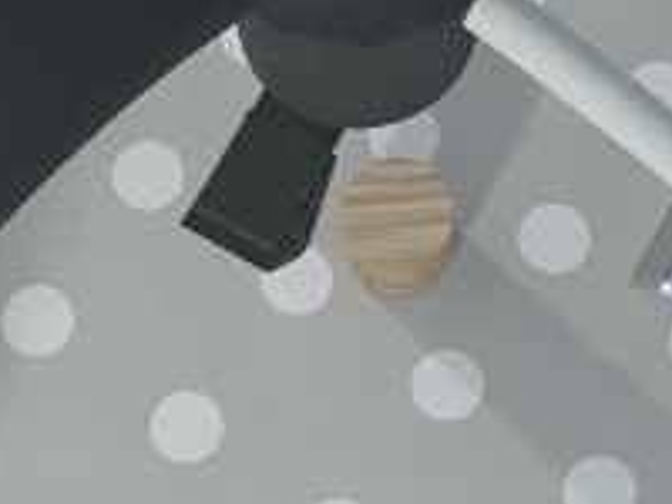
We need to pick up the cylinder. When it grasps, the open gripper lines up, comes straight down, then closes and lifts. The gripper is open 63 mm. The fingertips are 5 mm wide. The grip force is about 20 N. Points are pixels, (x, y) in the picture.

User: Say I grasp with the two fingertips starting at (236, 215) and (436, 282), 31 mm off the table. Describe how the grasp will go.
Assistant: A finger catches its edge, and pushes it aside.
